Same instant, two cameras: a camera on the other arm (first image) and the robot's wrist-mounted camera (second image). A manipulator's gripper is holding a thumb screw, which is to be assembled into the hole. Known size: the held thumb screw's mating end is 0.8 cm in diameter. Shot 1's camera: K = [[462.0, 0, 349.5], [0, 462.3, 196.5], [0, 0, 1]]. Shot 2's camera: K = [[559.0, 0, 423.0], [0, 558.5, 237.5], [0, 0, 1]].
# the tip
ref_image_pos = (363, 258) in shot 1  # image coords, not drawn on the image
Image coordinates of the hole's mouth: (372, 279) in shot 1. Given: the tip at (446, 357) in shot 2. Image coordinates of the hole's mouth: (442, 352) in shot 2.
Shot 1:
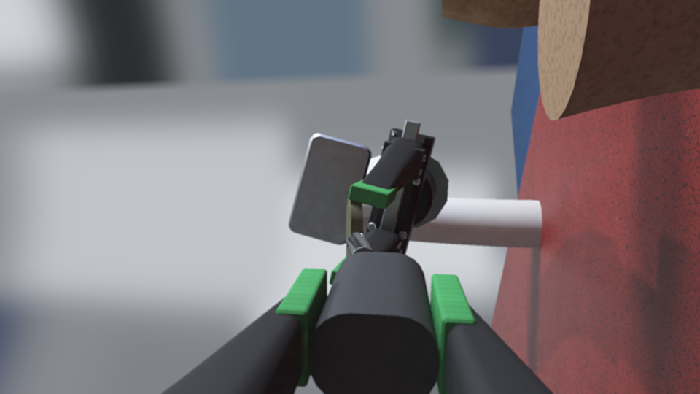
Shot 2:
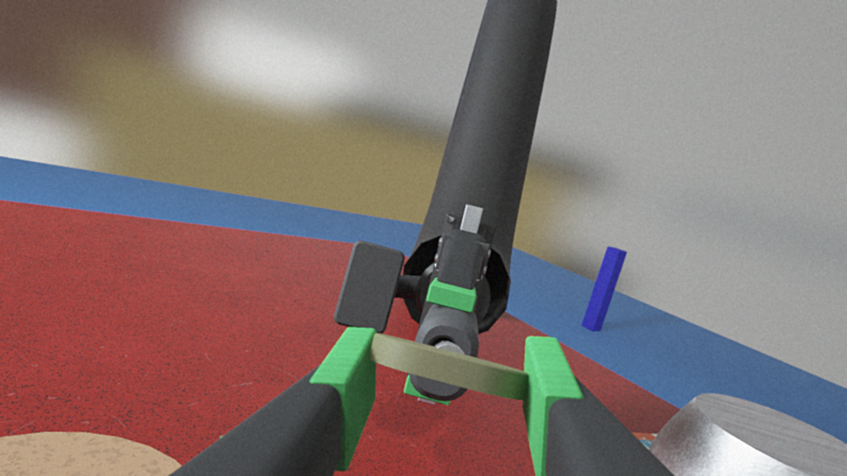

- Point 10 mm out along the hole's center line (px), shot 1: (374, 268)
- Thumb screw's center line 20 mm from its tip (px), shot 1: (357, 243)
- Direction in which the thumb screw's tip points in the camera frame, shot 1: [0.09, 0.15, -0.98]
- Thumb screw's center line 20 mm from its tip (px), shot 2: (447, 361)
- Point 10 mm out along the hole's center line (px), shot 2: (441, 360)
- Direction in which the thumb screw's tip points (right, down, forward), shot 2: [0.02, 0.17, 0.99]
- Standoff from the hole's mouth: 23.5 mm
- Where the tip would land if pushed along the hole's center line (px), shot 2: (449, 339)
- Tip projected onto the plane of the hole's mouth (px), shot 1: (357, 281)

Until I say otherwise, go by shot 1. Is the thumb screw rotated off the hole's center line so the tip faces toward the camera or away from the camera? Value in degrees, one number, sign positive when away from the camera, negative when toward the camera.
-3

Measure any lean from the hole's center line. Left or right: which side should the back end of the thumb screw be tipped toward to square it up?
Right

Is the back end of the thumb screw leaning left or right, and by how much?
Left, 11°

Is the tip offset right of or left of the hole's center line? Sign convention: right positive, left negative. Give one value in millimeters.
-3.9

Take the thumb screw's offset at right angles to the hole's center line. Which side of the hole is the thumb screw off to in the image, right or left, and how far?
Left, 3.9 mm

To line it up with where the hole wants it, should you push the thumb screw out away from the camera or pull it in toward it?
Pull in

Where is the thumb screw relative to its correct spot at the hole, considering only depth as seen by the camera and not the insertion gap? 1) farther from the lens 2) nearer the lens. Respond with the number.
1

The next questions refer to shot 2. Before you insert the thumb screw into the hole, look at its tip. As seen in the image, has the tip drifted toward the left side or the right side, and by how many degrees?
The left side, 3 degrees
